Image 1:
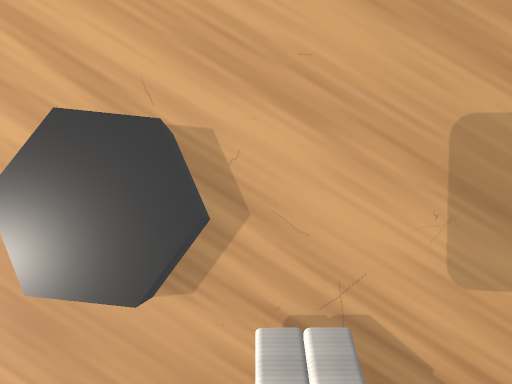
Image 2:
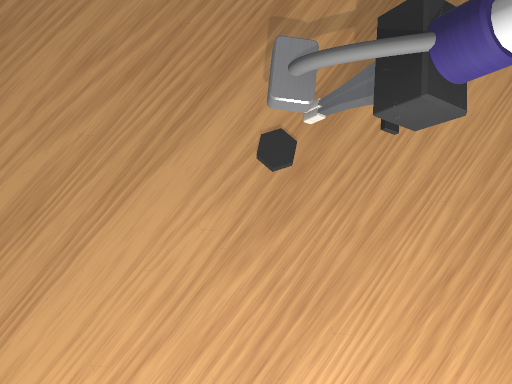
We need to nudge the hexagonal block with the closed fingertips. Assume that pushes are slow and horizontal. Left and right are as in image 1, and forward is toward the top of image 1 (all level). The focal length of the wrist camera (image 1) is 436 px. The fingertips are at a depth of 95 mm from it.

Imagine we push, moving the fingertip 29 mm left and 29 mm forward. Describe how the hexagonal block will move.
It slides, and turns counterclockwise by about 15° (seen from above).
